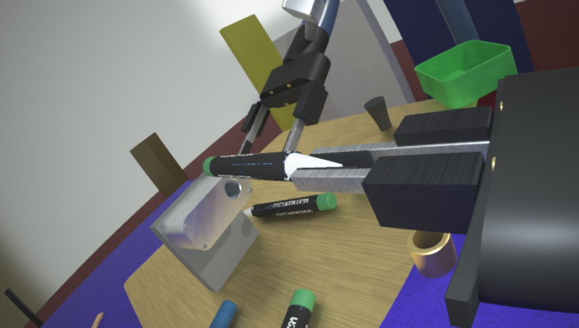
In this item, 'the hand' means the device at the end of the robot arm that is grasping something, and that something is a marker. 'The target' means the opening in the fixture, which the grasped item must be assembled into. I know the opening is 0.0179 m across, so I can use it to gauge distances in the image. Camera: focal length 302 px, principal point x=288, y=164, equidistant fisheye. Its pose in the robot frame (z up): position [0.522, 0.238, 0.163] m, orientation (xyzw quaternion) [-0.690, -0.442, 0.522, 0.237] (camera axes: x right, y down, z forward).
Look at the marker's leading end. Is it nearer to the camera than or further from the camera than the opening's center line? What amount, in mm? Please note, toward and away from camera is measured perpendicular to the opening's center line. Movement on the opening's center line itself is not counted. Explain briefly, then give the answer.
Leading end at x=211, y=166, opening at x=233, y=188
Gap along the axis ≈ 3.1 mm
Pushed straight in, it lands at x=209, y=167
Its miss has a component of 16.7 px nearer to the camera
Scale that way ≈ 0.89 px/mm
Offset = 16.7 / 0.89 = 18.8 mm
Answer: 18.8 mm nearer
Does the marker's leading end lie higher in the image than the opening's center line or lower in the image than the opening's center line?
Higher
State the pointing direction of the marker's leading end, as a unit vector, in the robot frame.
[-0.77, -0.63, 0.03]
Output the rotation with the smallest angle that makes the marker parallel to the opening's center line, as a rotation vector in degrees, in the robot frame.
[1, -1, 16]
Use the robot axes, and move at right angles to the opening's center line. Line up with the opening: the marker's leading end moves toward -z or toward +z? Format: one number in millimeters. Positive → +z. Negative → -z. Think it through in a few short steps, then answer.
Move toward the bottom of the picture ≈ 23.9 mm, along [0.35, -0.25, -0.90]
Move further from the camera ≈ 18.8 mm, along [-0.74, 0.52, -0.43]
z: 23.9 × -0.9 + 18.8 × -0.43 = -29.6 mm
Answer: -29.6
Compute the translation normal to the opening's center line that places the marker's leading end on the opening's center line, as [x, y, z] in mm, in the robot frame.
[-5.4, 3.8, -29.7]
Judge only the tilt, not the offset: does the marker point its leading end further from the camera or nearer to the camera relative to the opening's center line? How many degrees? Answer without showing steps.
13° further
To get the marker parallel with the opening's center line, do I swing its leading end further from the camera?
No
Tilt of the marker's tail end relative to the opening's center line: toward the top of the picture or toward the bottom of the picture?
Down
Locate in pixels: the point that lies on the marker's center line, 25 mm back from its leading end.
x=223, y=166
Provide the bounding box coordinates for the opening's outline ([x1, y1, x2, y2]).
[225, 179, 240, 198]
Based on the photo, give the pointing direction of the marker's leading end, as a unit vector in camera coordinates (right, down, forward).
[-0.61, 0.01, 0.79]
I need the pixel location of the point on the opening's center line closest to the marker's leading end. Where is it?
x=235, y=188
